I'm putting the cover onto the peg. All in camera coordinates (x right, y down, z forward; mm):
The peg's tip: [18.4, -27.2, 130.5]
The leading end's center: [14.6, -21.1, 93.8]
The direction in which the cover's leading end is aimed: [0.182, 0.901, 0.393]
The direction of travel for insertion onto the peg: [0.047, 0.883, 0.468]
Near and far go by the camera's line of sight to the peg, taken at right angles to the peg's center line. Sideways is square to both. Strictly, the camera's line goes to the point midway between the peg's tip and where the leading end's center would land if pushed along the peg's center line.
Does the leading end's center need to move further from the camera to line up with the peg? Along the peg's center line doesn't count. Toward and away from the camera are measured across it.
Yes
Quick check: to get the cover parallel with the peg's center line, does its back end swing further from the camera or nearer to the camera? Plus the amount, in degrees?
Nearer, 3 deg
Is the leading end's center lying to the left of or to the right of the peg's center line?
Right
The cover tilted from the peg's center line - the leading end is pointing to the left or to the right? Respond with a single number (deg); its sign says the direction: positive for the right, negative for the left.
8
